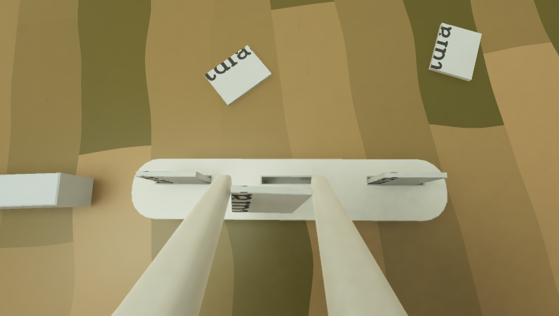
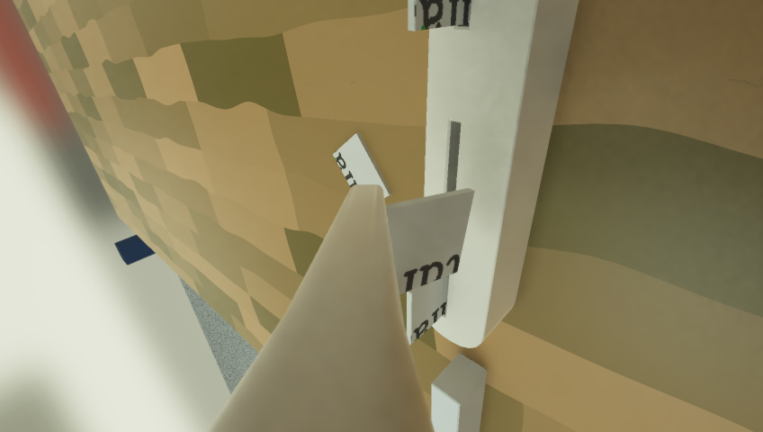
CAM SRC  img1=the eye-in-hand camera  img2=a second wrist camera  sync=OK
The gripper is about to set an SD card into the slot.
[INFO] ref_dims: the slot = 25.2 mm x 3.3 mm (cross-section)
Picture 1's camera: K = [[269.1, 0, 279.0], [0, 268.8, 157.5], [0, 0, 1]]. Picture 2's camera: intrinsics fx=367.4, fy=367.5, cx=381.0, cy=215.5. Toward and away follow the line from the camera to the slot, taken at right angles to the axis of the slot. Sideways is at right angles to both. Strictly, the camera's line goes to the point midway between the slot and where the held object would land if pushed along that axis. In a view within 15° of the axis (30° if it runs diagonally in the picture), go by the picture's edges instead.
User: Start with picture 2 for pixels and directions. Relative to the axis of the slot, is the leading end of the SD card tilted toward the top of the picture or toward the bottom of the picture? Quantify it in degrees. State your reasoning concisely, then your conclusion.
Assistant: Leading end at (463, 231)
20 mm back along its center line: (405, 249)
If it were straight, that would be at (415, 267)
The difference has a component of 20.8 px toward the top of the picture
At about 4.34 px/mm, that's 20.8 / 4.34 = 4.8 mm
Its rear end leans asin(4.8 / 20) = 14° that way, so its leading end points toward the bottom of the picture
So: 14 deg down
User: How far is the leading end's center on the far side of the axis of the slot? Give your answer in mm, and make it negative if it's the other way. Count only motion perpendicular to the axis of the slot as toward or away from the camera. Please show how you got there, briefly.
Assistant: Leading end at (463, 231), slot at (451, 164)
Gap along the axis ≈ 13.6 mm
Pushed straight in, it lands at (489, 211)
Its miss has a component of 5.3 px to the near side
Scale that way ≈ 2.77 px/mm
Offset = 5.3 / 2.77 = 1.9 mm
So: -1.9
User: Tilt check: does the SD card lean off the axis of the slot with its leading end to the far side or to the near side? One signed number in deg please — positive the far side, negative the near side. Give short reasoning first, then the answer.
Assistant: If it were straight, the SD card would be seen about 43° from end-on
It's seen about 43° from end-on
Its rear end leans 43 - 43 = 0°
So: 0
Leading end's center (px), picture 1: (262, 210)
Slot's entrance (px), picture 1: (288, 180)
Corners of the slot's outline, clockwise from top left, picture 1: (261, 176), (316, 176), (316, 184), (261, 183)
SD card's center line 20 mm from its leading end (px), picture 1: (268, 199)
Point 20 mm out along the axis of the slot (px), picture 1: (289, 174)
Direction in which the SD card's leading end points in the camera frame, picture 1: [-0.15, 0.36, 0.92]
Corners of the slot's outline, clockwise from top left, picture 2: (449, 121), (459, 123), (453, 203), (444, 200)
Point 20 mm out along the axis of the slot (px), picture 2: (407, 188)
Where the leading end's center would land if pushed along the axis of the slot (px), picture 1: (264, 210)
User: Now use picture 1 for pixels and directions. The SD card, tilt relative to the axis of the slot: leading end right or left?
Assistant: Left
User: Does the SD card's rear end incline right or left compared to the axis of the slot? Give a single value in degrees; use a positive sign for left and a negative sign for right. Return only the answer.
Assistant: -10
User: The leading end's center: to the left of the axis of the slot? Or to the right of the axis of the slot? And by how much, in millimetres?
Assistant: 11.0 mm left
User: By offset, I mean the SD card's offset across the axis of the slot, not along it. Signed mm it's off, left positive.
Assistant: 11.0 mm
